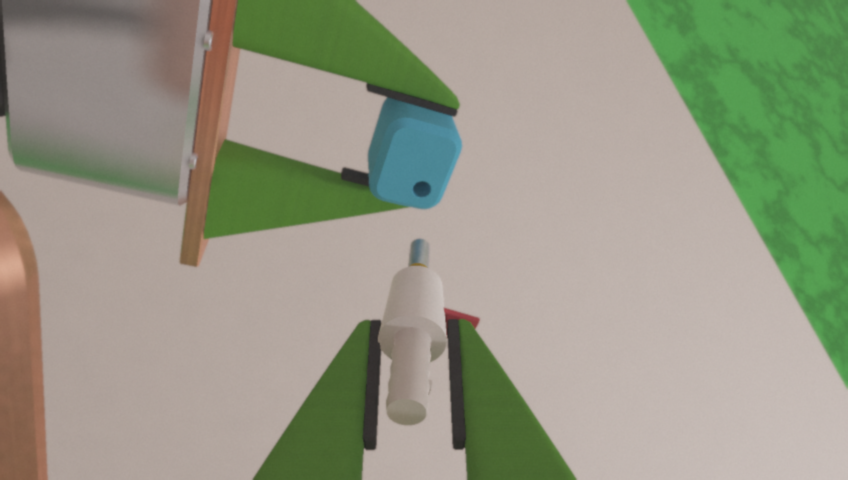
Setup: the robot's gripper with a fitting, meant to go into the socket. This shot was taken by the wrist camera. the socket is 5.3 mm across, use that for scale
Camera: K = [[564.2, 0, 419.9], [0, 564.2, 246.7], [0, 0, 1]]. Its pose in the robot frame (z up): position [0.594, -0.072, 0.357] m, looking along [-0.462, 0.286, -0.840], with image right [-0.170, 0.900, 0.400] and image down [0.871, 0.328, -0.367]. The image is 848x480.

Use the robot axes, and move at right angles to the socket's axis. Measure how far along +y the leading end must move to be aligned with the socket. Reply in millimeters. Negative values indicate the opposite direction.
2

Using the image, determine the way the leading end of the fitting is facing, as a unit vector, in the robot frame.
[-0.88, 0.09, -0.46]
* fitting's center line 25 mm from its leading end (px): (414, 311)

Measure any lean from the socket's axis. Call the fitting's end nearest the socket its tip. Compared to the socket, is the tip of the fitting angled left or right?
Right.

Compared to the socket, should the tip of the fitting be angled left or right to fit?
Left.

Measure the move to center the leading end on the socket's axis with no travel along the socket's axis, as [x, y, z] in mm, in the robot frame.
[-1.8, 1.9, 2.8]
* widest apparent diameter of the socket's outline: 18 px
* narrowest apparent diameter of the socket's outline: 16 px

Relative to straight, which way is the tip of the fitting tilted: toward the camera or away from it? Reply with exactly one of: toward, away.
away

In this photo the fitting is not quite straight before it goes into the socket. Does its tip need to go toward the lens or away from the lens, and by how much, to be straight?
Toward the lens, 2°
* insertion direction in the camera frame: [-0.11, -0.58, 0.81]
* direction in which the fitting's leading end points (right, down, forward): [0.05, -0.57, 0.82]
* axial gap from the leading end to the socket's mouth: 25 mm

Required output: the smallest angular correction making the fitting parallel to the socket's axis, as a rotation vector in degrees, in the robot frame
[-4, -3, 7]

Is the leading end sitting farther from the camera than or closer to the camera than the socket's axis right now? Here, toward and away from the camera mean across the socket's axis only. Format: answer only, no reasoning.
farther

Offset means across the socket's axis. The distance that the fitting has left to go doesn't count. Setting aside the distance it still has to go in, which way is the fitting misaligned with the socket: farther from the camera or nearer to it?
Farther
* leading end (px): (420, 246)
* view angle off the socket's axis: 30°
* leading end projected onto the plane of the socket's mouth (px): (410, 196)
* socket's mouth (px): (421, 189)
